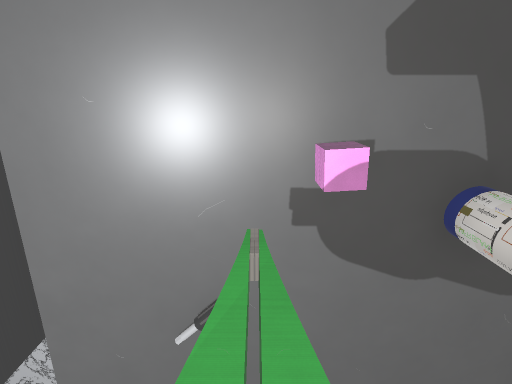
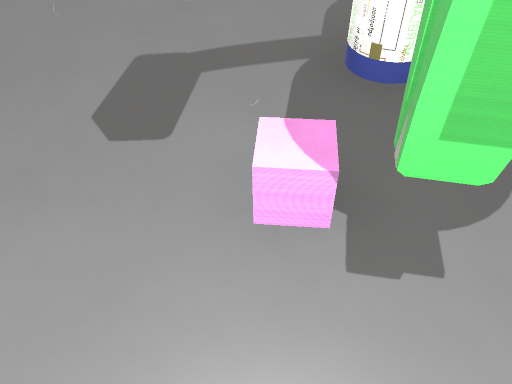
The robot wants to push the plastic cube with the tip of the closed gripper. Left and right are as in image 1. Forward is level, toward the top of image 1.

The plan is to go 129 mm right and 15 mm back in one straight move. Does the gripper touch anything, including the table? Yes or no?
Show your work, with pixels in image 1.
Path of the gripper's tip: [254, 240] to [453, 261]
Height above the table: 87 mm to 87 mm
Nothing is in the way.
Answer: No
